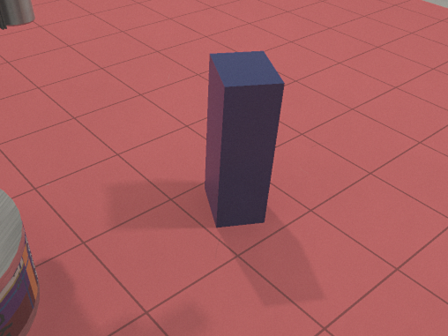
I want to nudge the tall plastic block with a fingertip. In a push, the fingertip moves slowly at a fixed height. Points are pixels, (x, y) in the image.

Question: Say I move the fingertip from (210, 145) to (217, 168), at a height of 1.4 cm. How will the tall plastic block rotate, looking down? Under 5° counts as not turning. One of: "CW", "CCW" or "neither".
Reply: CCW
